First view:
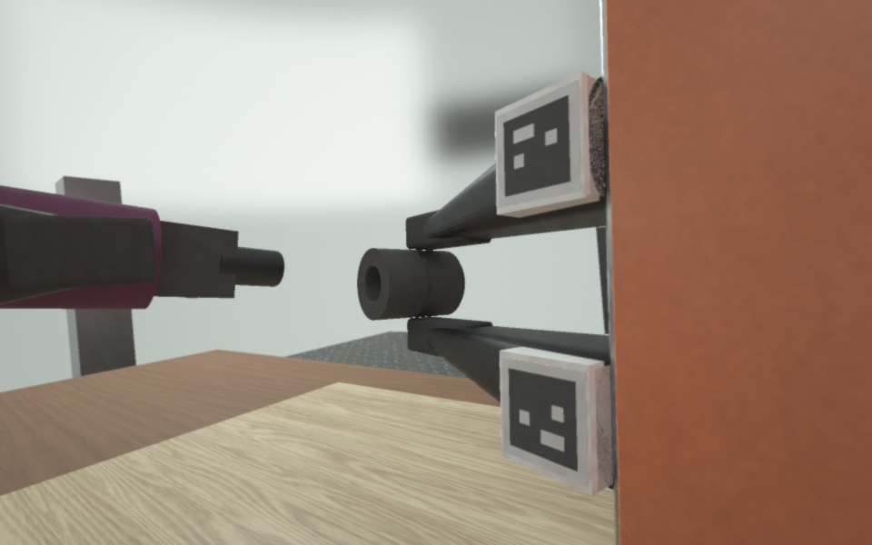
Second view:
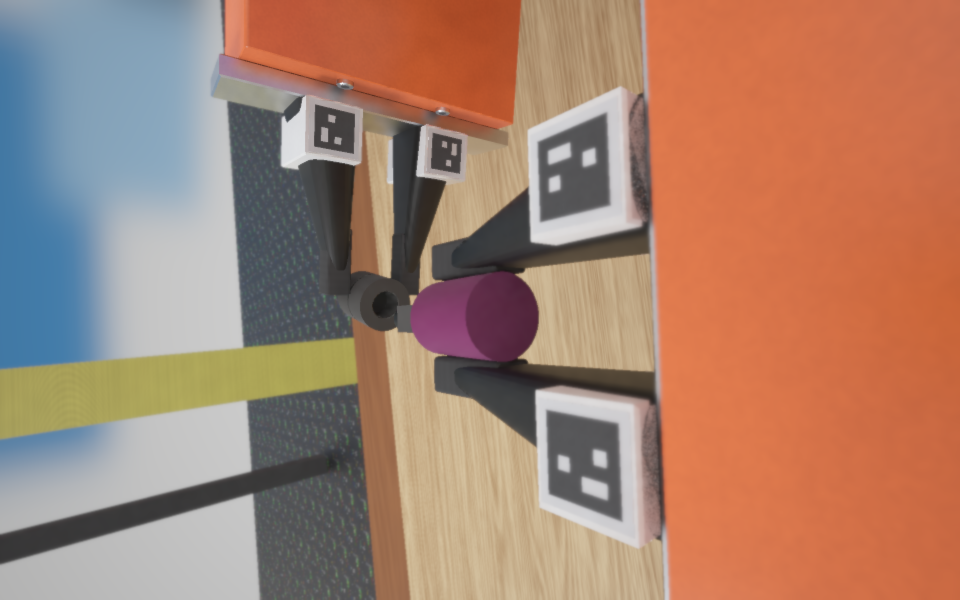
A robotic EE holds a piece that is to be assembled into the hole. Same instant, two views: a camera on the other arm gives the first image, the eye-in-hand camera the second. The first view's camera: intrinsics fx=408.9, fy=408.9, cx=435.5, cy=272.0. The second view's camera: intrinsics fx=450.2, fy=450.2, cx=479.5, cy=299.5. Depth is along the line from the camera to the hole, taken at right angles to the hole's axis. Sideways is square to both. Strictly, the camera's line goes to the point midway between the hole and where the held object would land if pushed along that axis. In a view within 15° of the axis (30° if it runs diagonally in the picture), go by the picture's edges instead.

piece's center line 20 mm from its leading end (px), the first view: (172, 260)

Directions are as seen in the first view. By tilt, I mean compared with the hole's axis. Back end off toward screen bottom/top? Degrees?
Toward screen top, 4°

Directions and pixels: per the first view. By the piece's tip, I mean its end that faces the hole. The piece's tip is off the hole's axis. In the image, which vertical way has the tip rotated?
Down
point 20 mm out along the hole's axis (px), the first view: (291, 285)
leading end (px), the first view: (276, 268)
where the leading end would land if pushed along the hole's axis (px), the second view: (375, 305)
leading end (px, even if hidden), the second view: (406, 319)
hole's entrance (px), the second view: (385, 305)
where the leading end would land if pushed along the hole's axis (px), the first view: (371, 269)
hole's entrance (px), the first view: (372, 284)
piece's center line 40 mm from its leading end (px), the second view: (477, 317)

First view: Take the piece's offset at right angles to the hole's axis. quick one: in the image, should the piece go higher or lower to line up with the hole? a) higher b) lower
b

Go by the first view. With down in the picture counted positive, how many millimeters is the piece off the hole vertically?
-4 mm
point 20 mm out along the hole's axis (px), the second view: (412, 316)

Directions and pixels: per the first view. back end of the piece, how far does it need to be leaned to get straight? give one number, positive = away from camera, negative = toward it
+12°

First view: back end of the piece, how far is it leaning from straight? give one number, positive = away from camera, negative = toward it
-12°

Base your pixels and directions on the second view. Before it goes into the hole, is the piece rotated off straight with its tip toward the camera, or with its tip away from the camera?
It's rotated with its tip away from the camera.

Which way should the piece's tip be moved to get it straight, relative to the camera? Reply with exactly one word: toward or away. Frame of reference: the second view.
toward
